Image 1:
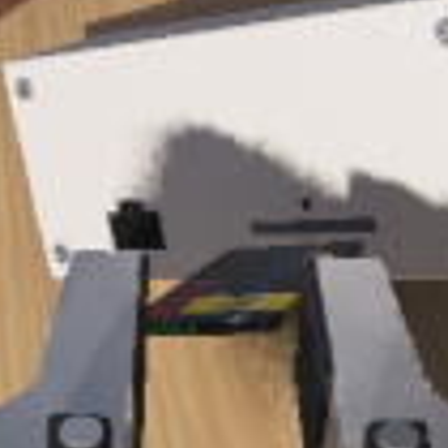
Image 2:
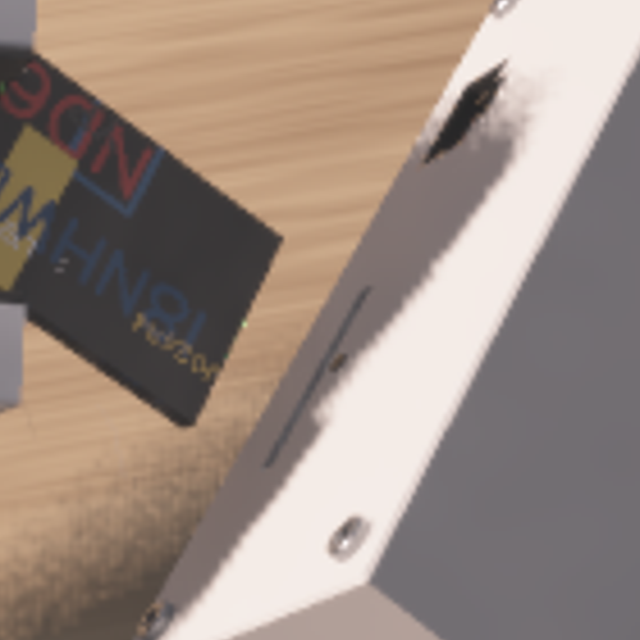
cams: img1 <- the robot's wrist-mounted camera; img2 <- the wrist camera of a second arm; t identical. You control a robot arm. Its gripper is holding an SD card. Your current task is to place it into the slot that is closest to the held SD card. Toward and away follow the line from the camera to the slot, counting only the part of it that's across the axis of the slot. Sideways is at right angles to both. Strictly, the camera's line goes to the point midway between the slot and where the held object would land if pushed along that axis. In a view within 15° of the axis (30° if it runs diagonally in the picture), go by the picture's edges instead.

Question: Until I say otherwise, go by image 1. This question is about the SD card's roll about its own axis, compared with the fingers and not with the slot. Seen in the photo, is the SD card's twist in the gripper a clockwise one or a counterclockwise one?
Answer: It's a counterclockwise twist.

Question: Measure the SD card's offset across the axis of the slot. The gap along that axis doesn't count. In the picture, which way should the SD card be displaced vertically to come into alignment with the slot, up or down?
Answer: Up

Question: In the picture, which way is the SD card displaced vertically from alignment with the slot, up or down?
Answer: Down

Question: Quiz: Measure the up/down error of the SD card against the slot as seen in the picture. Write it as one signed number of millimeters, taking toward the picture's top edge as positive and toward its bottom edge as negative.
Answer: -1.5 mm

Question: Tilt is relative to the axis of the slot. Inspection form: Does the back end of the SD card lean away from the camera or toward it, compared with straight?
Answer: The back end leans 4° toward the camera.
